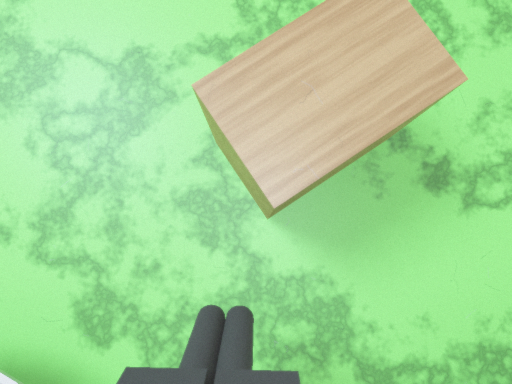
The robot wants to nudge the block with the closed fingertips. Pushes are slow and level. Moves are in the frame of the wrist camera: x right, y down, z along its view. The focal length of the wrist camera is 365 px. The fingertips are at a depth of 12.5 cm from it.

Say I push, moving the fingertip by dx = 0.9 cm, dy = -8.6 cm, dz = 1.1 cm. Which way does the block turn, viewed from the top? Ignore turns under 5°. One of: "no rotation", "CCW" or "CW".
CW

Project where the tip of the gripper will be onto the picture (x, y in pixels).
(253, 92)

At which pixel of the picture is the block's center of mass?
(312, 118)

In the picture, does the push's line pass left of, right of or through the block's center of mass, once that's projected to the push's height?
Left of it

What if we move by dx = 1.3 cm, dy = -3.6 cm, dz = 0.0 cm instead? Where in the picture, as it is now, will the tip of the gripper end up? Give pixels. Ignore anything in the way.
(263, 229)

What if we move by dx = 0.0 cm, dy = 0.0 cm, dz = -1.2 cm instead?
(222, 352)

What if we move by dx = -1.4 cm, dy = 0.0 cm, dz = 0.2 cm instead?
(186, 334)

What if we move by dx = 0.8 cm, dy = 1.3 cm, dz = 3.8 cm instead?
(250, 331)

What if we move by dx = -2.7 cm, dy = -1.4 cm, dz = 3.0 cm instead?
(168, 275)
